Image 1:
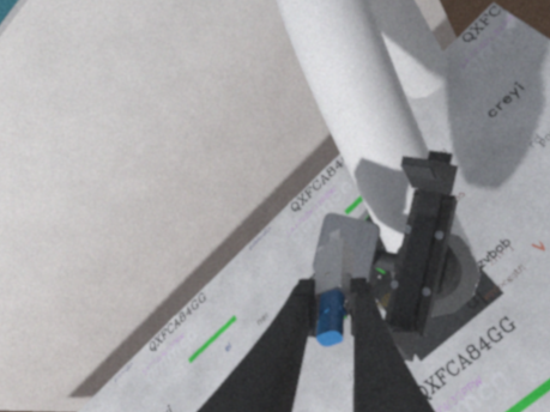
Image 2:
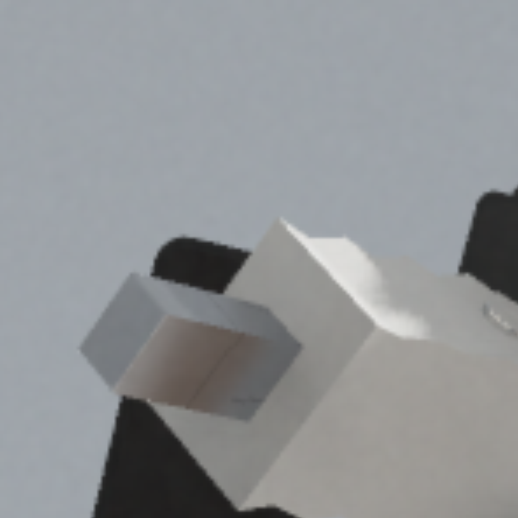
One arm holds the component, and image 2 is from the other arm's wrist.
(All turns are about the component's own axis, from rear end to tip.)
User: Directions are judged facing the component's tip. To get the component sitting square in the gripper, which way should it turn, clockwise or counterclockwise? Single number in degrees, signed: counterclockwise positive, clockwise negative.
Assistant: +27.8
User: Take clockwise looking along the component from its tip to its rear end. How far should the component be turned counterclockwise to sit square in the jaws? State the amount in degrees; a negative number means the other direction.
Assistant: +27.8
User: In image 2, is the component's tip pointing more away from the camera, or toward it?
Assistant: Toward
